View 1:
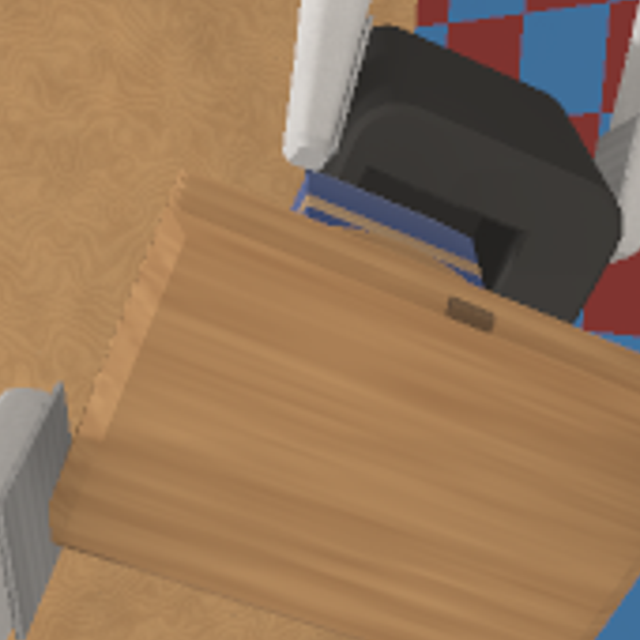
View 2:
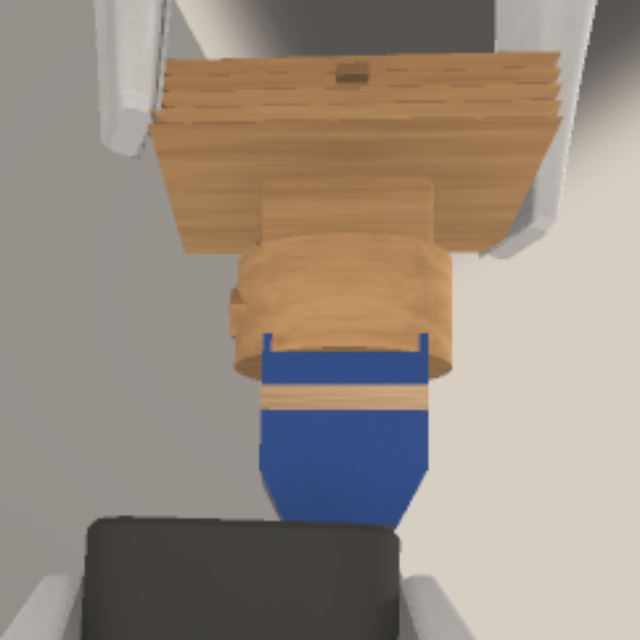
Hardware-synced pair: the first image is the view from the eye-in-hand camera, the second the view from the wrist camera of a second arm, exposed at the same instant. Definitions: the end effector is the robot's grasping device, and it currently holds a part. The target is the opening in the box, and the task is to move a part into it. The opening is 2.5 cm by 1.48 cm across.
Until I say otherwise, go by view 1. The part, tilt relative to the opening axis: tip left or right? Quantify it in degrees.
0°
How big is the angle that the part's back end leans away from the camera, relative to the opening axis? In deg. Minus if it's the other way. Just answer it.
1
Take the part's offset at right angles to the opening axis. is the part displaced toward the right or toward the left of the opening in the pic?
toward the left
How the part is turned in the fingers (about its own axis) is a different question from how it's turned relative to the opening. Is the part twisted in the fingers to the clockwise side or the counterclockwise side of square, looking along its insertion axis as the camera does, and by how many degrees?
the clockwise side, 24 degrees
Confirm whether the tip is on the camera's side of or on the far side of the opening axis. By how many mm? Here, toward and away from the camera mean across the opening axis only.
camera's side, 5 mm
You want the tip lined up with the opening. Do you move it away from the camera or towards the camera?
away
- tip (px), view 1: [368, 227]
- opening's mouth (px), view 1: [426, 247]
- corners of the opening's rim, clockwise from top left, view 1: [369, 172], [523, 235], [479, 318], [329, 259]
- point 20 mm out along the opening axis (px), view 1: [436, 305]
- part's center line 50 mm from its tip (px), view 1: [379, 406]
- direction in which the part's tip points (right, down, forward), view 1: [-0.05, -0.48, 0.87]
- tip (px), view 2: [339, 528]
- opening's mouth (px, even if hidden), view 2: [277, 538]
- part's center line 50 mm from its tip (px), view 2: [344, 224]
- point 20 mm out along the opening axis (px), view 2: [281, 412]
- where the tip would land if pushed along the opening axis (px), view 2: [339, 540]
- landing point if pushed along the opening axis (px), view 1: [368, 222]
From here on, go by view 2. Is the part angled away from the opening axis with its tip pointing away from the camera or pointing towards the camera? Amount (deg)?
towards, 1°
